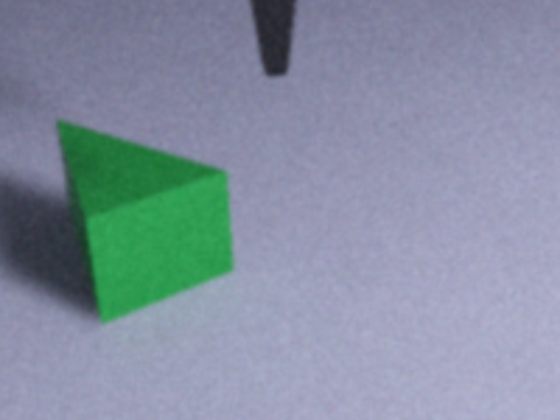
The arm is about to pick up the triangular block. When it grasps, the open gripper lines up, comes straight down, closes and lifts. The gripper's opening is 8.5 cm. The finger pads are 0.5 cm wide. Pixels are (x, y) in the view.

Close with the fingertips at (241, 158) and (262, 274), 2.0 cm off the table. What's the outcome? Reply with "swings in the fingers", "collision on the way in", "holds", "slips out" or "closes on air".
closes on air
